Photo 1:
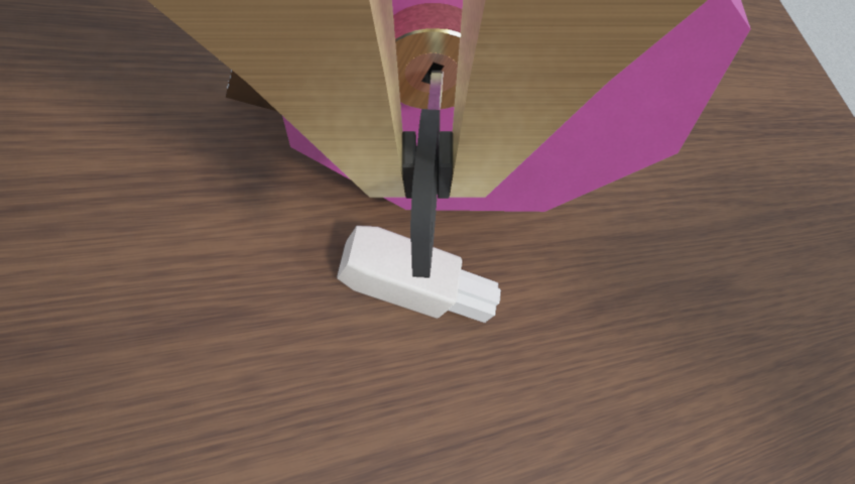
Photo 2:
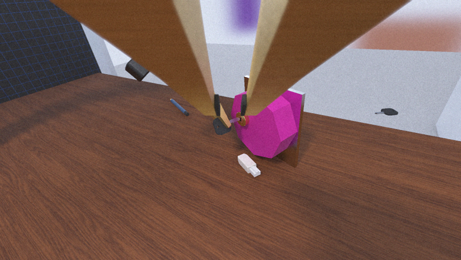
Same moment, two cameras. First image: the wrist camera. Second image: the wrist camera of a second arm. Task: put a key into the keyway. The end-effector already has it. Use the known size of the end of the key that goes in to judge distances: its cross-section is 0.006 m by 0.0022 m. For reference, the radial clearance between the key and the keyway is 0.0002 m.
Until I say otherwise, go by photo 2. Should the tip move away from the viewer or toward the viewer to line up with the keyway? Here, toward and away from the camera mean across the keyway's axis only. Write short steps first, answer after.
Photo 2: tip at (239, 118), keyway at (240, 119)
Photo 1: tip at (437, 73), keyway at (432, 73)
Let g be the gap along the axis, d the offset away from photo 2's camera, and s the offset downward in photo 2
s ≈ -1.9 mm
In photo 2 it looks 1.1 mm out along the axis: 0.85 g + 0.53 d = 1.1
In photo 1 it looks 1.1 mm across the axis (right is positive): -0.98 d + 0.2 s = 1.1
Solving: g = 2.2 mm, d = -1.5 mm
Answer: Away

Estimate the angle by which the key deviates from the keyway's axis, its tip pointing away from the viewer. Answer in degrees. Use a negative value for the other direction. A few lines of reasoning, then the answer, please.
If it were straight, the key would be seen about 58° from end-on
It's seen about 62° from end-on
Its rear end leans 62 - 58 = 4° away from the viewer, so its tip points toward the viewer
Answer: -4

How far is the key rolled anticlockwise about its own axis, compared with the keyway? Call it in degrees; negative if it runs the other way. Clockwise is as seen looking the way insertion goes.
+24

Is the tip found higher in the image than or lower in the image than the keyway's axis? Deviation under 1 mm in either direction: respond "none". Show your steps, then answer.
Tip at (239, 118), keyway at (240, 119)
Gap along the axis ≈ 2.2 mm
Pushed straight in, it lands at (240, 118)
Its miss has a component of 1.2 px toward the top of the picture
Scale that way ≈ 0.63 px/mm
Offset = 1.2 / 0.63 = 1.9 mm
Answer: Higher

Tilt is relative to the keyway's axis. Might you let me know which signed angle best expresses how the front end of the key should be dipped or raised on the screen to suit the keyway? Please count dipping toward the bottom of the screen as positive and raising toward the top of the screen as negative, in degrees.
-4°

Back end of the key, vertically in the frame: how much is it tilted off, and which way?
4°, up
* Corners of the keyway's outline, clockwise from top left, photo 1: (433, 61), (444, 65), (432, 84), (420, 81)
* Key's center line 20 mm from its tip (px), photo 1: (430, 145)
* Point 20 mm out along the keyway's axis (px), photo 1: (432, 147)
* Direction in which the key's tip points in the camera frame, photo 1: [0.08, -0.84, 0.53]
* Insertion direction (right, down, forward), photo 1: [0.00, -0.87, 0.49]
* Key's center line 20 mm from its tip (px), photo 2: (228, 122)
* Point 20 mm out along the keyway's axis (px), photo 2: (230, 124)
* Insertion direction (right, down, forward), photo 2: [0.79, -0.39, 0.48]
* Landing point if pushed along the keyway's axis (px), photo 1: (437, 66)

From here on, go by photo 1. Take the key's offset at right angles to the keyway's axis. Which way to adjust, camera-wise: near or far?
Far.

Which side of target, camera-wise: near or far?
Near.
